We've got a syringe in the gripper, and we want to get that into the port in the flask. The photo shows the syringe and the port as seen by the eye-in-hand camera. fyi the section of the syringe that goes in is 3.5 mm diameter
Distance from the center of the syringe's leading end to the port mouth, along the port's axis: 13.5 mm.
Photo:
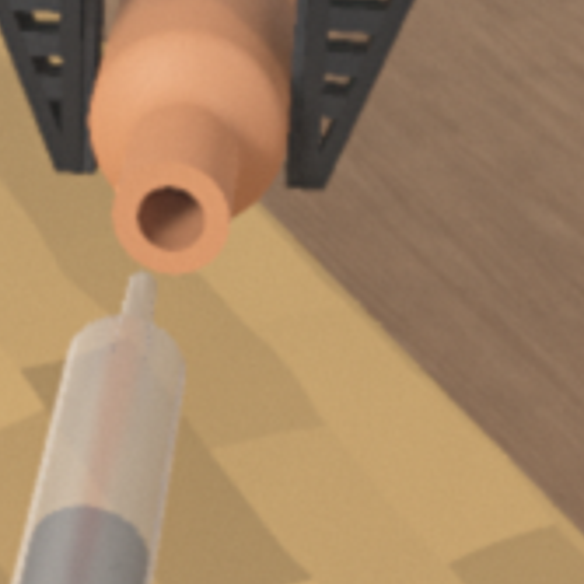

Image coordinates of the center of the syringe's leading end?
(143, 284)
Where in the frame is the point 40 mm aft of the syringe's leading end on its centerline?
(94, 526)
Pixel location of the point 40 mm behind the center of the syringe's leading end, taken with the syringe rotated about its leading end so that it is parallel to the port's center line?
(94, 526)
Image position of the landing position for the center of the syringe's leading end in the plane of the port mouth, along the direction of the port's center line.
(156, 218)
